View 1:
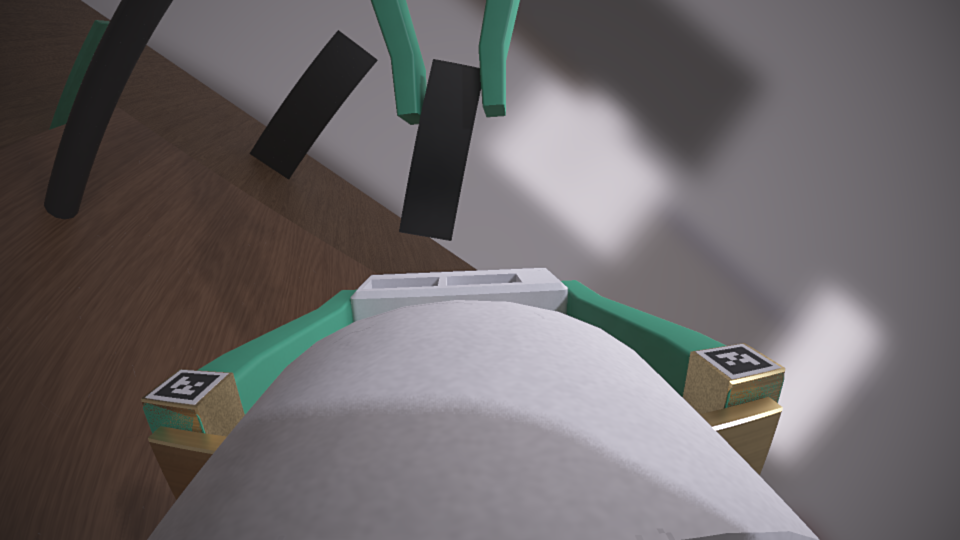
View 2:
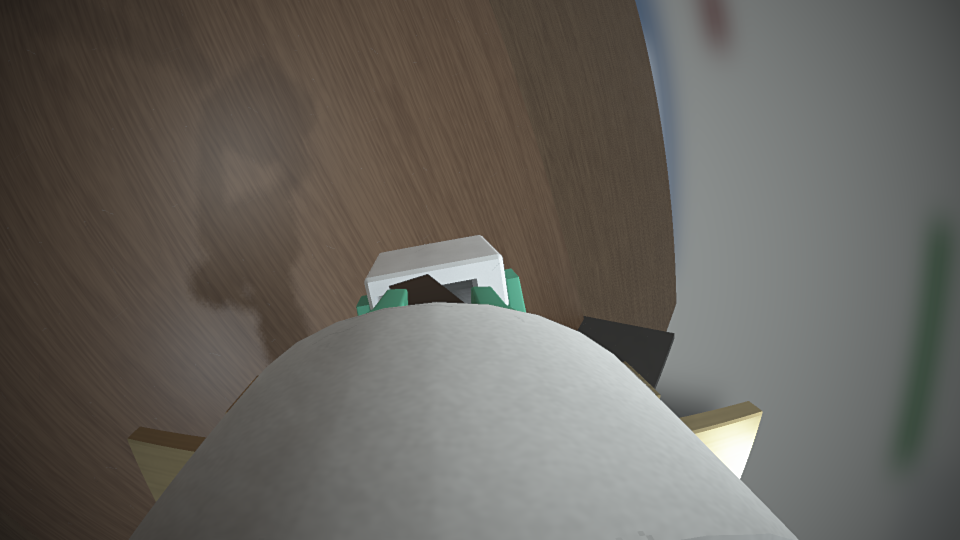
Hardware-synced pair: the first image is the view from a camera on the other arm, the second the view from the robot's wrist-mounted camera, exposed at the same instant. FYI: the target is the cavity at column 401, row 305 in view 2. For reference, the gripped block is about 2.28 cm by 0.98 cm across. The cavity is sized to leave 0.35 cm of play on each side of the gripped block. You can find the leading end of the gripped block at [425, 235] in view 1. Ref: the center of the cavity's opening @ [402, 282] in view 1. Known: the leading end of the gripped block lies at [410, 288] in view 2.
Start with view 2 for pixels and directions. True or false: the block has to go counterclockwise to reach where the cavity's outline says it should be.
False.
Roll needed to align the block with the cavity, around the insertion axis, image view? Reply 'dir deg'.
cw 4
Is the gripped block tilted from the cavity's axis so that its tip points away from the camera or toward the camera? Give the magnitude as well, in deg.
5° away
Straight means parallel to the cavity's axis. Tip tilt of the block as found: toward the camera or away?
As found, the tip is tilted 5° away from the camera.
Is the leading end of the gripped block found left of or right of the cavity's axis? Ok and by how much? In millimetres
4 mm right
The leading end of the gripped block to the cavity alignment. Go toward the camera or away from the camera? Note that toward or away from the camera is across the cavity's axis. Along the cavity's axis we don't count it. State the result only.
Away
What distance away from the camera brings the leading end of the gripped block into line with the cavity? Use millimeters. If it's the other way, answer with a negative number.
17
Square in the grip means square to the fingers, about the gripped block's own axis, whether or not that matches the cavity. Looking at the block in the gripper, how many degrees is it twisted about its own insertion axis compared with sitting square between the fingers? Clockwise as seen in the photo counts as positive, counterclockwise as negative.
-13°
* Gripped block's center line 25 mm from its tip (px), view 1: [435, 178]
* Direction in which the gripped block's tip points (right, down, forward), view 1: [-0.19, 0.97, 0.17]
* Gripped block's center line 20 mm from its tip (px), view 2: [418, 296]
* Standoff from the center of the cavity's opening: 17 mm
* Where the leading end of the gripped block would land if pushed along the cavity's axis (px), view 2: [411, 280]
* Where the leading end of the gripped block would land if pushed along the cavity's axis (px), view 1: [427, 274]
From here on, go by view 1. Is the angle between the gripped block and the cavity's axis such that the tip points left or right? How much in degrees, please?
13° left
